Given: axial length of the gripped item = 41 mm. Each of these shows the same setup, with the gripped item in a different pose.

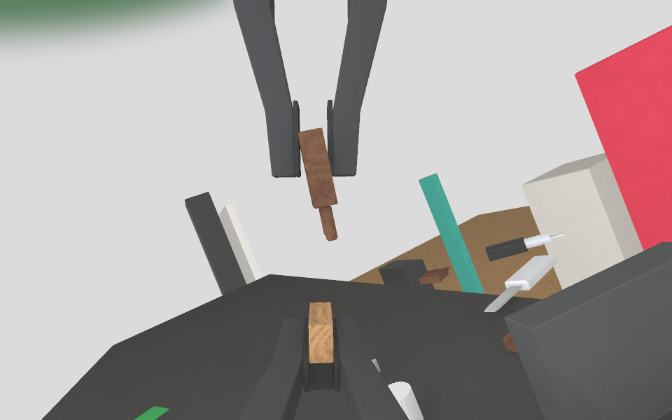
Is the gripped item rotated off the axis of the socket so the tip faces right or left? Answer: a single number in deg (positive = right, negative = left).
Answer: 11
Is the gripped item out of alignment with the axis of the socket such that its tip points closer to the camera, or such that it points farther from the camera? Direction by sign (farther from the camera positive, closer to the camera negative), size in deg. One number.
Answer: 1
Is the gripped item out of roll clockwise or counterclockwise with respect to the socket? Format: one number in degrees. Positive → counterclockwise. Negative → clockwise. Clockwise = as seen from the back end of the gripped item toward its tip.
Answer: 2
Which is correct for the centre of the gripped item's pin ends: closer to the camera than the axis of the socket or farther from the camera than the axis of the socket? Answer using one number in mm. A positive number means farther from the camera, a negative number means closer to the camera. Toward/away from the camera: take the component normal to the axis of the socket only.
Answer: 2
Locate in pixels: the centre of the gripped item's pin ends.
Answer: (330, 237)
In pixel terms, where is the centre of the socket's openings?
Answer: (320, 312)
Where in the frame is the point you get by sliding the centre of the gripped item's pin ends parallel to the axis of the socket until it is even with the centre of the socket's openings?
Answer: (332, 310)

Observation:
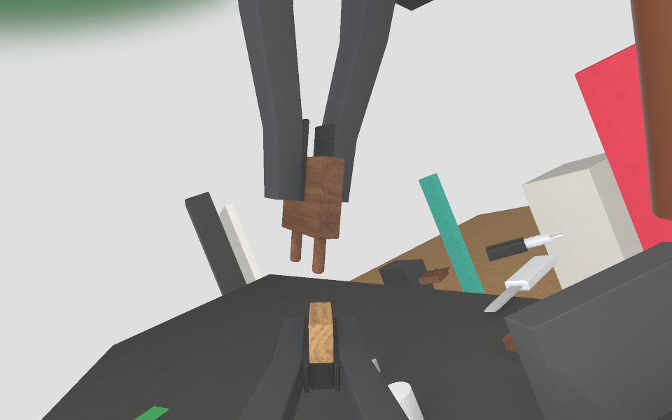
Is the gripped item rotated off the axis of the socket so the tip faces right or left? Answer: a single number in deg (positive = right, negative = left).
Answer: -5
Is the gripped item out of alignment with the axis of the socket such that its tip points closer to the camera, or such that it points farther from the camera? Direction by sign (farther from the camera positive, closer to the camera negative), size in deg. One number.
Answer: 2
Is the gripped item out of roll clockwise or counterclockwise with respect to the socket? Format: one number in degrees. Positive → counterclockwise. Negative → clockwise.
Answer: 29
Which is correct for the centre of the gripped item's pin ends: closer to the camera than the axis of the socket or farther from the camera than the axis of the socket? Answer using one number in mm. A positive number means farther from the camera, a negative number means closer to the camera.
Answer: -6
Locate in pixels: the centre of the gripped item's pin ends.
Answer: (305, 266)
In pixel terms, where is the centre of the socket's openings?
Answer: (320, 312)
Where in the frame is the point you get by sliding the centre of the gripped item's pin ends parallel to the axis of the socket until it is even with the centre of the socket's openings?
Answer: (307, 318)

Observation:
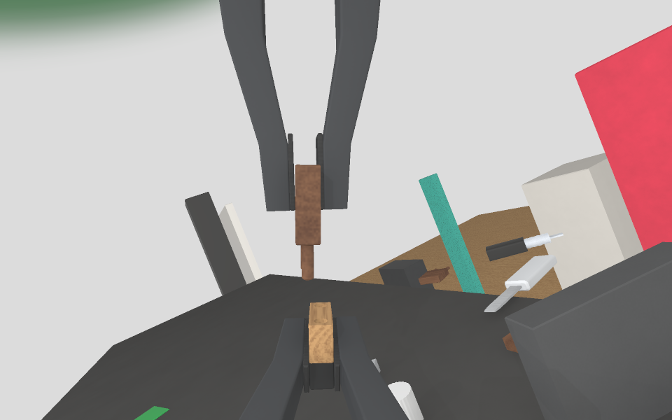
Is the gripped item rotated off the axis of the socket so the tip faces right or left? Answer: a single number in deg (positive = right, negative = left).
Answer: -1
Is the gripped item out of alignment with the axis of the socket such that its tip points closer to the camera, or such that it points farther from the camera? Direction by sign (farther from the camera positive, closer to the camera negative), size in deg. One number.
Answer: -1
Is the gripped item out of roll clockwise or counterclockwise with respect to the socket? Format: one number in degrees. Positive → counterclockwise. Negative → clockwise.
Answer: 4
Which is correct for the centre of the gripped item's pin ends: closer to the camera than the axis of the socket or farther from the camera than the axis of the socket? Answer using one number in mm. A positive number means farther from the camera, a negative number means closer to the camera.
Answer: -3
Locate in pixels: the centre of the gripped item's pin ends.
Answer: (306, 274)
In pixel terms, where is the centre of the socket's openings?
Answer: (320, 312)
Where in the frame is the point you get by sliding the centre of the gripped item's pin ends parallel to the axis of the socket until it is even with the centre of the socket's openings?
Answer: (307, 315)

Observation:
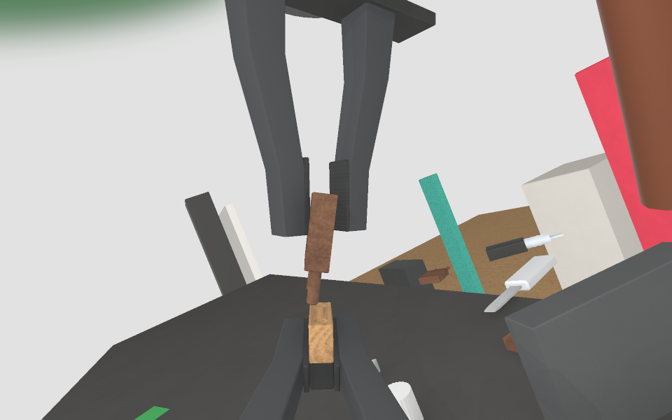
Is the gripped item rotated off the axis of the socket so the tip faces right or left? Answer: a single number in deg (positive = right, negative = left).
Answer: -8
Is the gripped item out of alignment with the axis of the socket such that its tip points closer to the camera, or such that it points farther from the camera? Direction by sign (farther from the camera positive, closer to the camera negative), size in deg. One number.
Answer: 0
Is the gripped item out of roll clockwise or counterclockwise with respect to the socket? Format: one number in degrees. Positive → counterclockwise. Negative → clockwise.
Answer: 2
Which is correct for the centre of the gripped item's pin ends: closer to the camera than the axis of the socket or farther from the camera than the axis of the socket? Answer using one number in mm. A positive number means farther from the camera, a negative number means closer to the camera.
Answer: -2
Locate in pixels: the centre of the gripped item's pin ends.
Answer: (311, 296)
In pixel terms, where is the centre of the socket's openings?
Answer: (320, 312)
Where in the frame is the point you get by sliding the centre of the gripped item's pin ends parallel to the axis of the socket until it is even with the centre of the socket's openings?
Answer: (312, 314)

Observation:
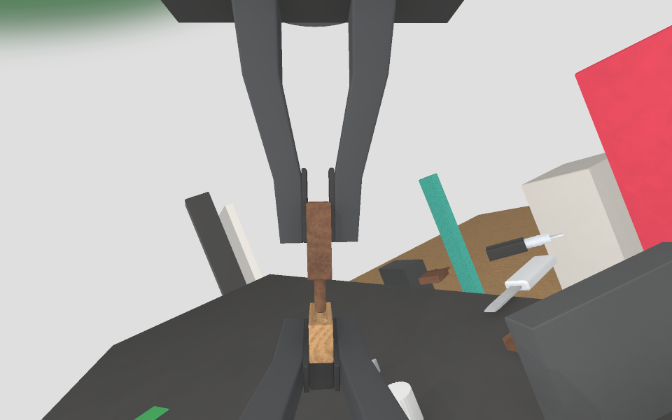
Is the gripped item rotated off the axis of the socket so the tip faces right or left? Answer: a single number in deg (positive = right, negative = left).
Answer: 0
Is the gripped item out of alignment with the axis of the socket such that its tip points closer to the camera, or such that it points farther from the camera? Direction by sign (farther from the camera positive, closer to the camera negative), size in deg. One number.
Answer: 0
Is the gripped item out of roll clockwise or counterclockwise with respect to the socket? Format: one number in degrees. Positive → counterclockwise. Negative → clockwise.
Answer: 0
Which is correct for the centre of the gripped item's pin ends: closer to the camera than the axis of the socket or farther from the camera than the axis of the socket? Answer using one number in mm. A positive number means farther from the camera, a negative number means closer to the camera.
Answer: 0
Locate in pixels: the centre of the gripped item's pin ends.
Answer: (320, 304)
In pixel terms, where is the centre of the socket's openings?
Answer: (320, 312)
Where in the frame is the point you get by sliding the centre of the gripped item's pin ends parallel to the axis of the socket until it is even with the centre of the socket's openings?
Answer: (320, 312)

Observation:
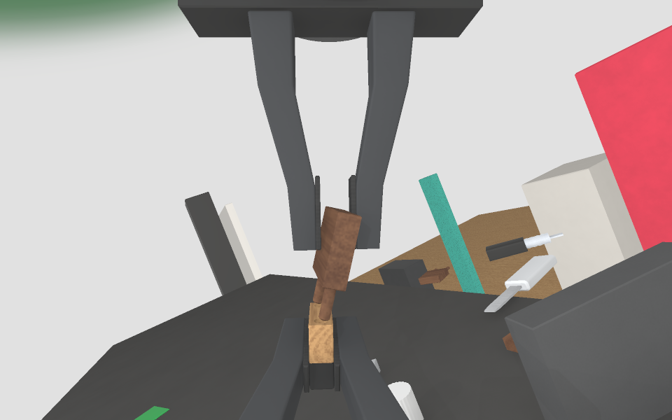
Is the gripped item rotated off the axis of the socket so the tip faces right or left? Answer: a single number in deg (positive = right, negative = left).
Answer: -13
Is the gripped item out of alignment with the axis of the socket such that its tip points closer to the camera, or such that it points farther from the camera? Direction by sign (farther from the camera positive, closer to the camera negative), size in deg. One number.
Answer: 1
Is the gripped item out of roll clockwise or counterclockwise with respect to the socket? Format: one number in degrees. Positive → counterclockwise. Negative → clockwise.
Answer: 8
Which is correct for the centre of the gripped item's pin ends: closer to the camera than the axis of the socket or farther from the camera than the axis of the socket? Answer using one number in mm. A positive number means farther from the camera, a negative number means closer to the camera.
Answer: 0
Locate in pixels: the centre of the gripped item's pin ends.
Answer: (320, 310)
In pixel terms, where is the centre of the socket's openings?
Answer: (320, 312)
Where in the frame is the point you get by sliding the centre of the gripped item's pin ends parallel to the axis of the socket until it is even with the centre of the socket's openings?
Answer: (320, 312)

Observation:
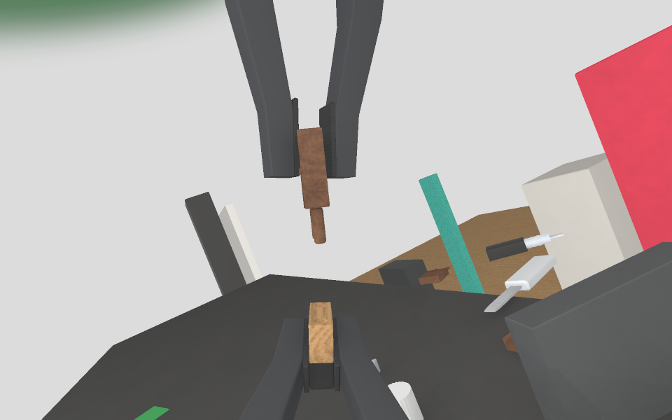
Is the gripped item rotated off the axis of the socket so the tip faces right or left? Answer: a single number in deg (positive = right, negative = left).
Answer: 5
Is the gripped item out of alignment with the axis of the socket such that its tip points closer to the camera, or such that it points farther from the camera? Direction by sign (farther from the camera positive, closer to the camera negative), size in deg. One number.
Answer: -1
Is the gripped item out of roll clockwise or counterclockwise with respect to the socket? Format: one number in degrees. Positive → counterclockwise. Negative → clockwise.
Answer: 3
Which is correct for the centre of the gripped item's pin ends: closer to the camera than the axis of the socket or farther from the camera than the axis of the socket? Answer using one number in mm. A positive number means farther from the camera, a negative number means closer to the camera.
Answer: -2
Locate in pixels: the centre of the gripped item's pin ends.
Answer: (319, 240)
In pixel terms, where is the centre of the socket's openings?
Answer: (320, 312)
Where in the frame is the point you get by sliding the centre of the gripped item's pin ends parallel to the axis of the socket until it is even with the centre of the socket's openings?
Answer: (320, 314)

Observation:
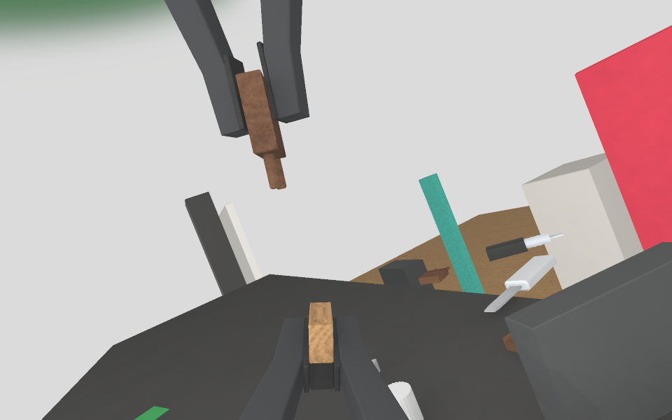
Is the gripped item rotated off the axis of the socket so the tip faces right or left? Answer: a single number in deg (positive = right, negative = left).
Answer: 11
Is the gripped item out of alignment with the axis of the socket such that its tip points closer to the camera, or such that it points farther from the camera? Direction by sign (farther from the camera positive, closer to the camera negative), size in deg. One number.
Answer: 0
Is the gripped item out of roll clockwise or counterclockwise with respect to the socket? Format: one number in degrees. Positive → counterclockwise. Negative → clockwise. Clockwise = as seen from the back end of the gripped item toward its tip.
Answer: 0
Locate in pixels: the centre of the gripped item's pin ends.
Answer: (279, 188)
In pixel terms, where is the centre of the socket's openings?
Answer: (320, 312)
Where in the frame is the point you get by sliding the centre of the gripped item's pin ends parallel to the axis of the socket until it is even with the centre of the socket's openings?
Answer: (282, 313)
